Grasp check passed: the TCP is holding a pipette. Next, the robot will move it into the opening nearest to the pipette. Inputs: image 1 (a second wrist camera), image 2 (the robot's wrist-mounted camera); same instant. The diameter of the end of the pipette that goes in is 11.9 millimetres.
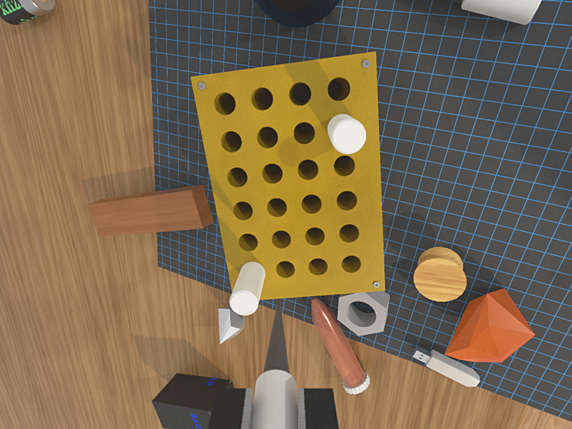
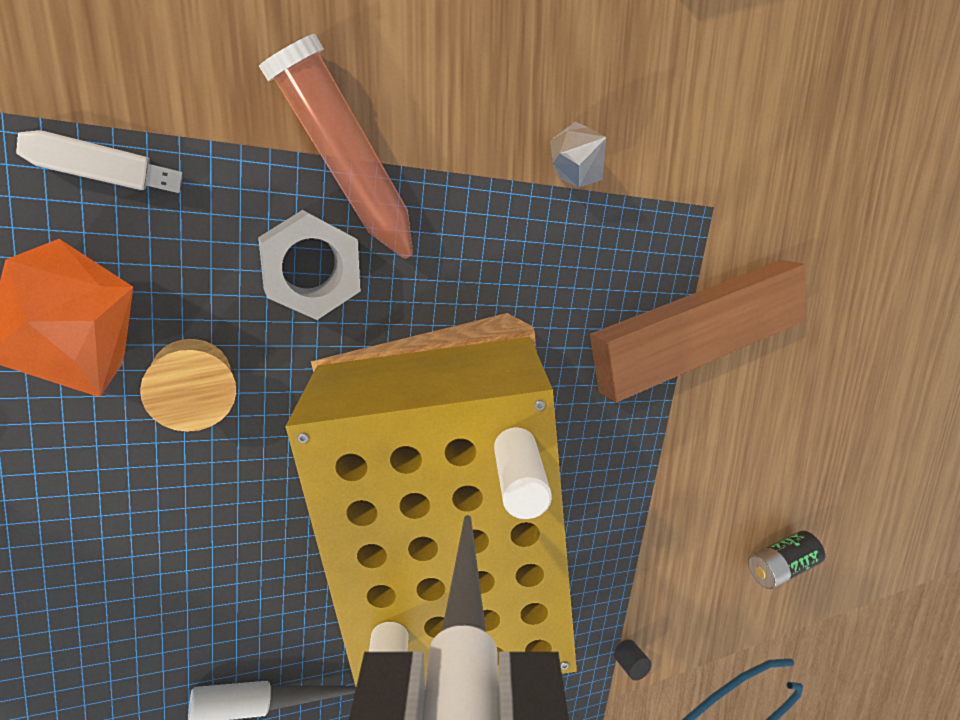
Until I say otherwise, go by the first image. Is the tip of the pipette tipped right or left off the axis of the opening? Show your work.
Tip at x=278, y=306
50 mm back along its center line: x=276, y=377
If it were straight, that would be at x=268, y=375
The difference has a component of 7.7 px right
At about 2.44 px/mm, that's 7.7 / 2.44 = 3.2 mm
Its tail end leans asin(3.2 / 50) = 4° that way, so its tip points left
Answer: Left
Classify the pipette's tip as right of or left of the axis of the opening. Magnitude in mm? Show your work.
Tip at x=278, y=306, opening at x=285, y=269
Gap along the axis ≈ 42.5 mm
Pushed straight in, it lands at x=283, y=269
Its miss has a component of 1.5 px left
Scale that way ≈ 1.53 px/mm
Offset = 1.5 / 1.53 = 1.0 mm
Answer: Left, 1.0 mm
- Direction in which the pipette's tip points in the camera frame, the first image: [0.00, -0.34, 0.94]
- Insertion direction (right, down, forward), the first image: [0.06, -0.33, 0.94]
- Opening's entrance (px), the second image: x=460, y=452
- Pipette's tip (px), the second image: x=467, y=518
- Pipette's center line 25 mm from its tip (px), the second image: x=465, y=570
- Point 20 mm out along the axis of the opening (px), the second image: x=462, y=480
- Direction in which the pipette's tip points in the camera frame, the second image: [0.00, -0.34, 0.94]
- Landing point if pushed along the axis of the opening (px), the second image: x=463, y=452
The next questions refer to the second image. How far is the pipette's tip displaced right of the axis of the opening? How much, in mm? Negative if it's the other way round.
1.0
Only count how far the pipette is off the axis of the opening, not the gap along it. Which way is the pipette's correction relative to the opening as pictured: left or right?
Left
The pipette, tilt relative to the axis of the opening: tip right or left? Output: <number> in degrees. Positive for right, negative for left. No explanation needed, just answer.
3
